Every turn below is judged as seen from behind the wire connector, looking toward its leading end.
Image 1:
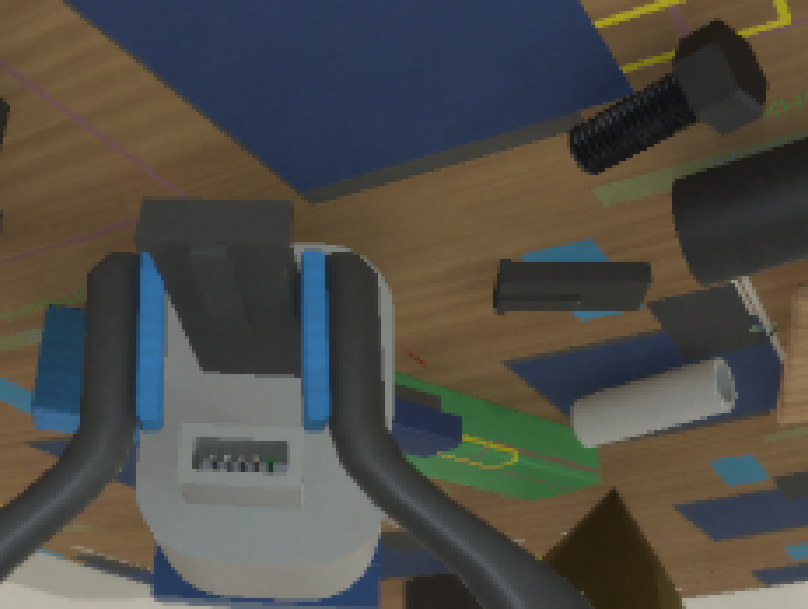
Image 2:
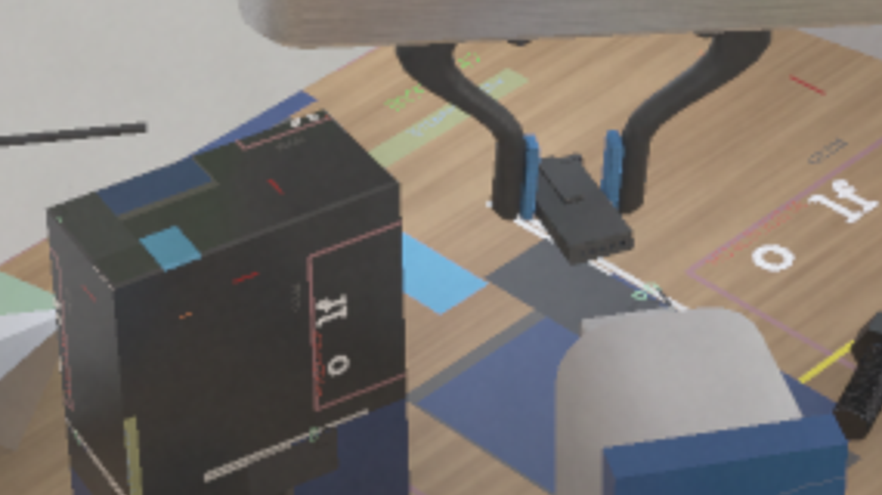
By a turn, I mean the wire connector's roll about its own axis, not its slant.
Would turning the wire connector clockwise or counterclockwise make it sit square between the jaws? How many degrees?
counterclockwise, 8°
